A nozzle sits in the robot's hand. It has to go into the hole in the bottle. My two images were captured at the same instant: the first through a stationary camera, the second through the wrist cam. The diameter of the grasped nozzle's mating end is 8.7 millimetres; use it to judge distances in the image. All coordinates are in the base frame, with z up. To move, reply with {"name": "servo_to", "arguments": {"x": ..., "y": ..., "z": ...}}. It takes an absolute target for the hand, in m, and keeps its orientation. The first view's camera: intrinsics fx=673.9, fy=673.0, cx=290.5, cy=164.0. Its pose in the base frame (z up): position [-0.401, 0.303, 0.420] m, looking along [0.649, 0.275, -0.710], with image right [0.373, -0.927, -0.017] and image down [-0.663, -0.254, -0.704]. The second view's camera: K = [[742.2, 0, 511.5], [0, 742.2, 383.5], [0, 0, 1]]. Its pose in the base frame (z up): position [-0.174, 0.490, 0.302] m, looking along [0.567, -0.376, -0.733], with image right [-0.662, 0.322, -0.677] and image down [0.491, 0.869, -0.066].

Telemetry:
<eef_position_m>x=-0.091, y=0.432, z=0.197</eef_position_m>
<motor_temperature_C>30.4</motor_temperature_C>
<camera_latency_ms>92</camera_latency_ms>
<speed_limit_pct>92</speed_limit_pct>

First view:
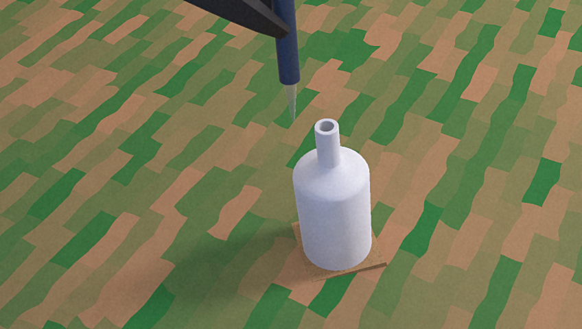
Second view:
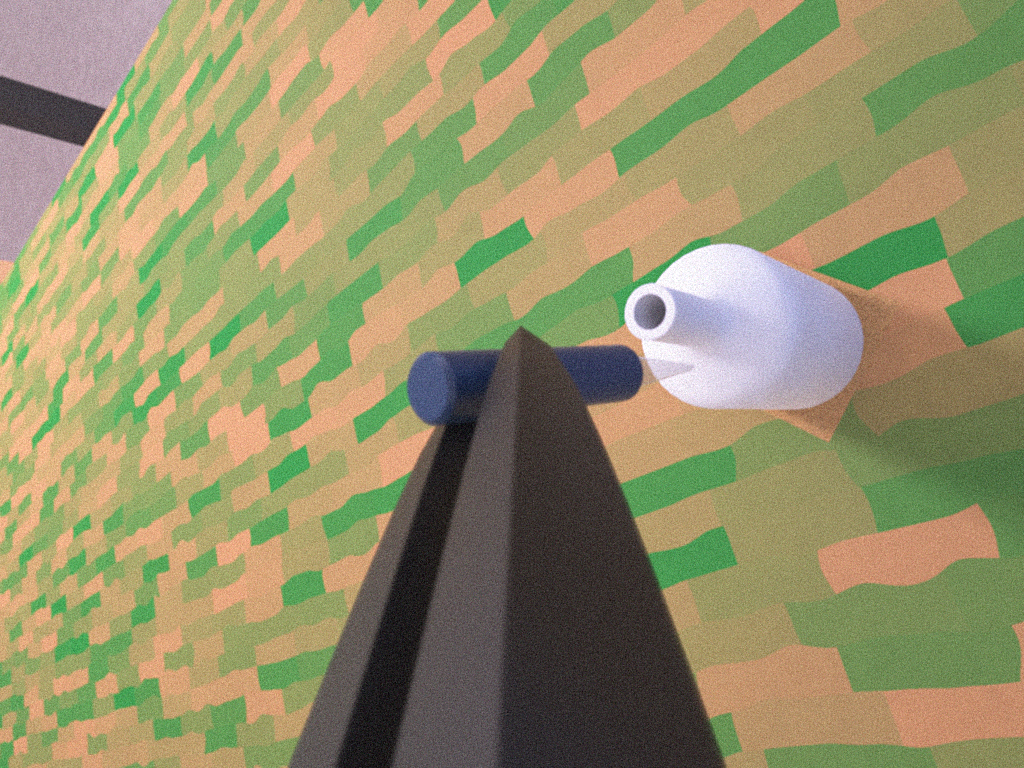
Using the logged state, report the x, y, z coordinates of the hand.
x=-0.091, y=0.432, z=0.197

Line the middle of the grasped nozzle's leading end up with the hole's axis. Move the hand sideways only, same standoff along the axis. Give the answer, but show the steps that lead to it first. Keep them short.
Now at x=-0.091, y=0.432, z=0.197
Move by x=0.005, y=-0.021, z=0.002
x: -0.091 + 0.005 = -0.086
y: 0.432 - 0.021 = 0.411
z: 0.197 + 0.002 = 0.199
=> {"name": "servo_to", "arguments": {"x": -0.086, "y": 0.411, "z": 0.199}}
